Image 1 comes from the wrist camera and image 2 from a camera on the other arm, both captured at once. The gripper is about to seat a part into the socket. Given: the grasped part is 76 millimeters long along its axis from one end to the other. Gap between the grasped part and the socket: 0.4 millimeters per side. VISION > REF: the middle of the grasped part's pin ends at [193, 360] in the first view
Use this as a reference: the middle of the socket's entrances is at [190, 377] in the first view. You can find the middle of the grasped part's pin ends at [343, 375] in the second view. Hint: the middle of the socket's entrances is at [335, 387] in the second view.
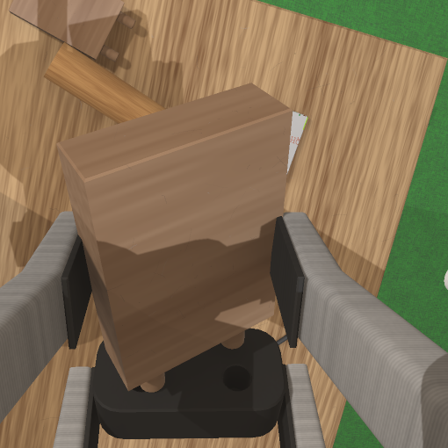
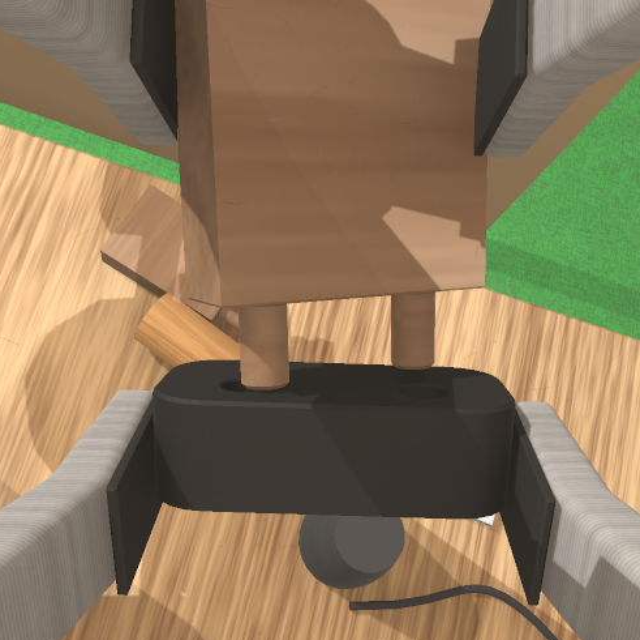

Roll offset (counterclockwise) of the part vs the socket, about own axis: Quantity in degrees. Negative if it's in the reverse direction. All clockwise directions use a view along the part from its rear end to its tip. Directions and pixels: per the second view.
29
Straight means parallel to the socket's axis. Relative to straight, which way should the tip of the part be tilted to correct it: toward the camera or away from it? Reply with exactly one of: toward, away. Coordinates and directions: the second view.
away
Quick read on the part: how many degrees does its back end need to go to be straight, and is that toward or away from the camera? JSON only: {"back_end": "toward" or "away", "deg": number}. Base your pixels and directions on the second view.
{"back_end": "toward", "deg": 2}
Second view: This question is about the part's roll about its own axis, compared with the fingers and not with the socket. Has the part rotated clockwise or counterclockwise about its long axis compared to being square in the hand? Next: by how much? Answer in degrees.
29° counterclockwise
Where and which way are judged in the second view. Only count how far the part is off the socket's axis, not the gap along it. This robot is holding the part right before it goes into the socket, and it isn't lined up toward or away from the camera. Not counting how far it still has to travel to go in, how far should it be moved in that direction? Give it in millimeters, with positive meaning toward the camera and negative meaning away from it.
+5.0 mm
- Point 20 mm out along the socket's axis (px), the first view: [190, 335]
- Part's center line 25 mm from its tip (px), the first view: [189, 301]
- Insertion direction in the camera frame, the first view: [-0.03, 0.74, 0.67]
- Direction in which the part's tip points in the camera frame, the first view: [0.03, 0.77, 0.64]
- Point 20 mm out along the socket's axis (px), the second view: [339, 250]
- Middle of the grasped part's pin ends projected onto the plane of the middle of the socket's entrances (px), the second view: [342, 379]
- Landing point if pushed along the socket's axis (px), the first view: [193, 361]
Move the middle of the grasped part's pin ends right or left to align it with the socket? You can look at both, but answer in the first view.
Left
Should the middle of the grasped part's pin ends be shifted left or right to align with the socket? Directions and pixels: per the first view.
Left
